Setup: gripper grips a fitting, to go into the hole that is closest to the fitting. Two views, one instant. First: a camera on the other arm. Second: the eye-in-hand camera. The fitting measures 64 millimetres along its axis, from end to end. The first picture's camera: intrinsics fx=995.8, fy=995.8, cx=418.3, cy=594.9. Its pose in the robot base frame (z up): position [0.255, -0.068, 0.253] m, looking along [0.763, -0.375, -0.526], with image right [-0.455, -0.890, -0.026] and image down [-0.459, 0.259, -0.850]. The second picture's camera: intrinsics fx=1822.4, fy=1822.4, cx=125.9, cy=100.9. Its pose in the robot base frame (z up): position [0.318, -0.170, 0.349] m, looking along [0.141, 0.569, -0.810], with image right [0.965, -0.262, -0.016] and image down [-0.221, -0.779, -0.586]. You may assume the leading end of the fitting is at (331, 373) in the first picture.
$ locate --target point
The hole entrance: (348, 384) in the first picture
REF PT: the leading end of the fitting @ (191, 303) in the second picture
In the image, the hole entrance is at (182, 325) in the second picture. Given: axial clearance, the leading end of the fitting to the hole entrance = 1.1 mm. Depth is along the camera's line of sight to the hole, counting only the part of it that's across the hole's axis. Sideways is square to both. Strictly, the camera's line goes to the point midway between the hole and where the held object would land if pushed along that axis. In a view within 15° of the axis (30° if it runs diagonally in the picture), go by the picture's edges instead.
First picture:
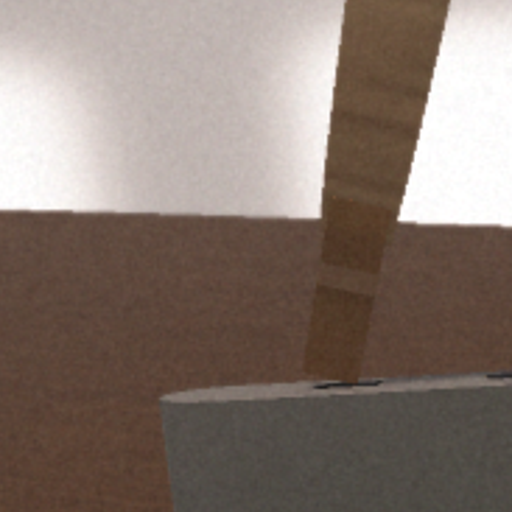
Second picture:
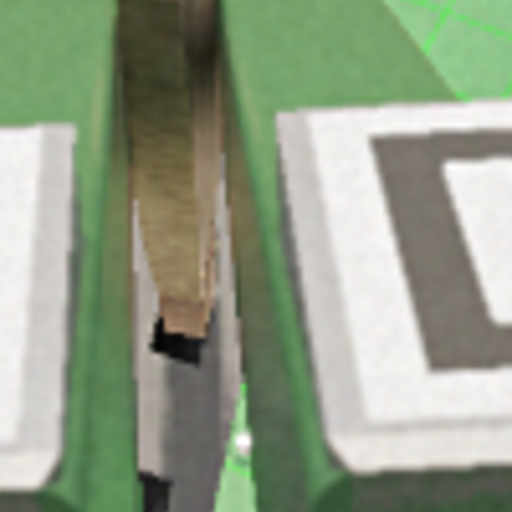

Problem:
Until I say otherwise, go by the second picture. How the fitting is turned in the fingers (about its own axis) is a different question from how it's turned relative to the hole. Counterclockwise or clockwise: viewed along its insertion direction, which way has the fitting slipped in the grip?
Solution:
It has slipped clockwise in the grip.
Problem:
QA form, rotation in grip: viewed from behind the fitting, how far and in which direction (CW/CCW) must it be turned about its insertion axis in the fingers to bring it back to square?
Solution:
14° CCW
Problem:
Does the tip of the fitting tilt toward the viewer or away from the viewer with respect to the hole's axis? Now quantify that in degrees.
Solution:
Away, 19 deg
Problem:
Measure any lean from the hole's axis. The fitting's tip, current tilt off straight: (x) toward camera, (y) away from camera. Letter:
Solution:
y
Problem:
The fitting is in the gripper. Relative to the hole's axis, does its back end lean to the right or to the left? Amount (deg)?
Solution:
Left, 9 deg
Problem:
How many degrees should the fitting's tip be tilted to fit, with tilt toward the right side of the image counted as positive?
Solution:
-9°
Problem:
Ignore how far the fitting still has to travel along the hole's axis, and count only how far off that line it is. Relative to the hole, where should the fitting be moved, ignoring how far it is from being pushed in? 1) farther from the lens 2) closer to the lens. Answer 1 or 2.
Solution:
2
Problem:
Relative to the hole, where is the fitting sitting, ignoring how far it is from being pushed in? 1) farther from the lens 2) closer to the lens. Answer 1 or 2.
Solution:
1
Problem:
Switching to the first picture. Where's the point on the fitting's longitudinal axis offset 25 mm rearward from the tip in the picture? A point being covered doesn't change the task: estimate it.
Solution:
(383, 82)
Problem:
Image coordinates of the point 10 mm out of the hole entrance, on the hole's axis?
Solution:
(339, 273)
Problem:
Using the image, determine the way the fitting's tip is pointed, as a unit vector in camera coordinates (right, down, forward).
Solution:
[-0.22, 0.84, 0.51]
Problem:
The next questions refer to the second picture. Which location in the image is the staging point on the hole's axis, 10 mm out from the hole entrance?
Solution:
(216, 265)
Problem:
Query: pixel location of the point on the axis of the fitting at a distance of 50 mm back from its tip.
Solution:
(170, 53)
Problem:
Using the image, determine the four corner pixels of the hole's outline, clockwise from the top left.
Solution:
(166, 286), (213, 302), (199, 365), (150, 349)
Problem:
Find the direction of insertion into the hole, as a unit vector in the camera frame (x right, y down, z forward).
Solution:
[-0.23, 0.55, 0.80]
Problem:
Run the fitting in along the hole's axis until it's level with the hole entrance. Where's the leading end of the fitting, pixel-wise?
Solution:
(187, 310)
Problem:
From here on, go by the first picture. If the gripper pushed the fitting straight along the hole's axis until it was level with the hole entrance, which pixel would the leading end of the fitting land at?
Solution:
(332, 385)
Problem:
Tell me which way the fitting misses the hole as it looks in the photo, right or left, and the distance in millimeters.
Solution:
Left, 2 millimeters
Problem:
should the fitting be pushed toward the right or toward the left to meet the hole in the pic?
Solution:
toward the right
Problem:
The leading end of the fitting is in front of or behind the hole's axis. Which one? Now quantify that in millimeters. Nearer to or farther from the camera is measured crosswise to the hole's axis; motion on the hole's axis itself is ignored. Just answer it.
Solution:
0 mm
